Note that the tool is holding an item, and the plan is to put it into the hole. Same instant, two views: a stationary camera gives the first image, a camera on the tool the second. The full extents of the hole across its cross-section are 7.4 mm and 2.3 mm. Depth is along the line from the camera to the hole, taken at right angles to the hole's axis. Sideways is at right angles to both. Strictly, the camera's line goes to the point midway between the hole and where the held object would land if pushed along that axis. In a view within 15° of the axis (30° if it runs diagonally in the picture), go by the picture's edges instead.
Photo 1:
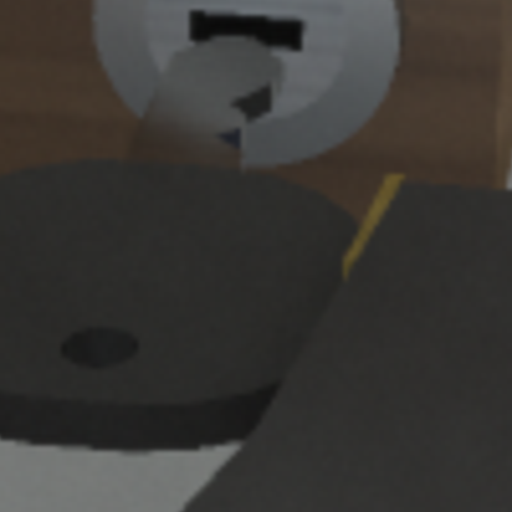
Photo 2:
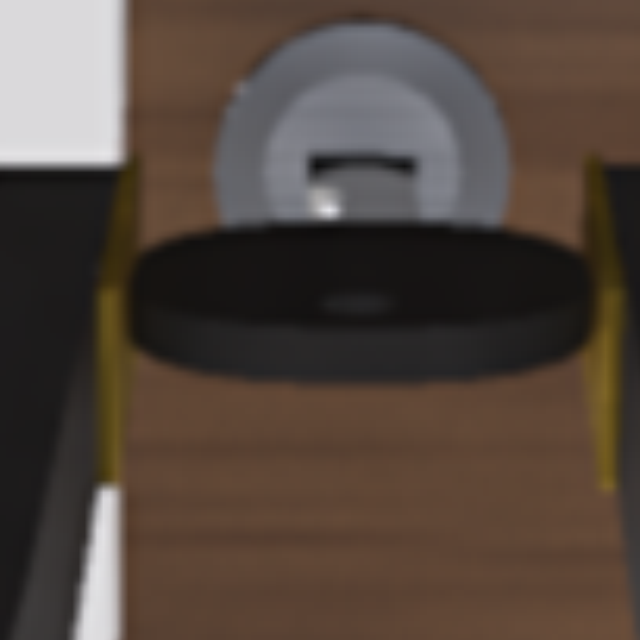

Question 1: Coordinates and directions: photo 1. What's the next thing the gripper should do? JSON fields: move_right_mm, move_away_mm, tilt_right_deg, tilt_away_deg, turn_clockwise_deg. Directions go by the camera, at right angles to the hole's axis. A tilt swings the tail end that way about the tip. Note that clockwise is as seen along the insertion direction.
{"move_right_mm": 0.0, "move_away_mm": 0.0, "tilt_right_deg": 0, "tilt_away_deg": 0, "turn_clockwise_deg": 0}
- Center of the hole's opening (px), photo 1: (246, 30)
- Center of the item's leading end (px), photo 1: (237, 49)
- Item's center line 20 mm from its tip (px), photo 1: (172, 201)
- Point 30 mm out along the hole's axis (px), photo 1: (145, 263)
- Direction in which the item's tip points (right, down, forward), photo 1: [0.03, -0.37, 0.93]
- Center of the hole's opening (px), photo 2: (362, 172)
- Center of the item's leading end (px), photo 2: (362, 180)
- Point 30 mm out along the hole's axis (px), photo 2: (361, 279)
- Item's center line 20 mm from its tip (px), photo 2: (361, 251)
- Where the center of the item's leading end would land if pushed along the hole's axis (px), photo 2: (362, 172)
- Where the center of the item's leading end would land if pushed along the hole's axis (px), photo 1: (246, 30)
